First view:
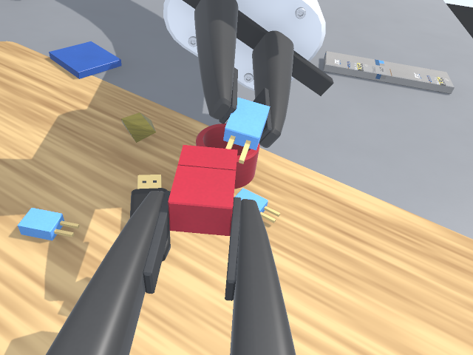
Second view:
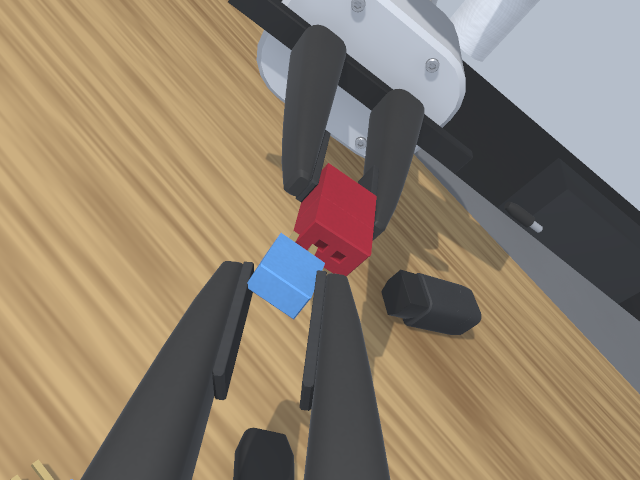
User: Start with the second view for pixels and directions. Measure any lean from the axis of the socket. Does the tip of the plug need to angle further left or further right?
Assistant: Further left
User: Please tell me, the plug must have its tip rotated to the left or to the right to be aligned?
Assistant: To the left.
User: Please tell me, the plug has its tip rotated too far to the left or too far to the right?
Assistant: Too far to the right.
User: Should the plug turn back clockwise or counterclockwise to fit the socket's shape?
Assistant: clockwise
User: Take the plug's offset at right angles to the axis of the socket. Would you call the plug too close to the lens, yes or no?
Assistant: Yes
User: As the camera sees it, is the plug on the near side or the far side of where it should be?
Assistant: the near side
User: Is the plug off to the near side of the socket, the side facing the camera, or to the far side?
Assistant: near
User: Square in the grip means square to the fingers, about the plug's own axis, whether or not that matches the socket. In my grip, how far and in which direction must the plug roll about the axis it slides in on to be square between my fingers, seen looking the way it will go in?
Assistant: 27.7° counterclockwise
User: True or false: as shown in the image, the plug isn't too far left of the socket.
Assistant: False
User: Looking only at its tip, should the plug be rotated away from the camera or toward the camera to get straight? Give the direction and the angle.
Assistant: Toward the camera, 16.1°
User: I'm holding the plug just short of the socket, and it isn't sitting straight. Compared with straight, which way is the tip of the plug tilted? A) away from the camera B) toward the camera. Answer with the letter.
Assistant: A
